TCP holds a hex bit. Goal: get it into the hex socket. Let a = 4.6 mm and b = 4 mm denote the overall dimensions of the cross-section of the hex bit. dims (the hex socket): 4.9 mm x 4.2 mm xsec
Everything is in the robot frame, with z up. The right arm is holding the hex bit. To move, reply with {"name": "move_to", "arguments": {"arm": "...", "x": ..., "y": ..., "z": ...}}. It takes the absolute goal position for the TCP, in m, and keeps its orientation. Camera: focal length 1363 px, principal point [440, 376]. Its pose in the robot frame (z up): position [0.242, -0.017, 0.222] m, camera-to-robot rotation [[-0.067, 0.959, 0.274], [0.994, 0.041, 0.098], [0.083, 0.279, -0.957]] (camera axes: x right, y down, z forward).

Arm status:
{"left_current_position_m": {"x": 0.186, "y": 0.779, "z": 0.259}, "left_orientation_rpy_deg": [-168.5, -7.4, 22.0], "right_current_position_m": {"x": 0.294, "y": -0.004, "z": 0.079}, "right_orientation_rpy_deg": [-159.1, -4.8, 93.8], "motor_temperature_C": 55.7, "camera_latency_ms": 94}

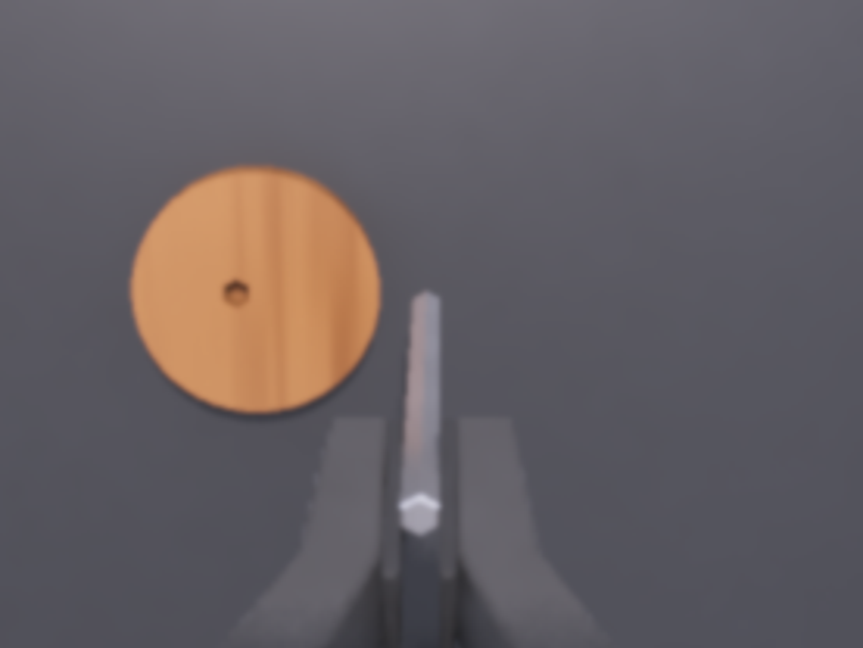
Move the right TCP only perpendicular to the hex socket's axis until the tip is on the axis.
{"name": "move_to", "arguments": {"arm": "right", "x": 0.297, "y": -0.033, "z": 0.079}}
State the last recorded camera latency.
94 ms
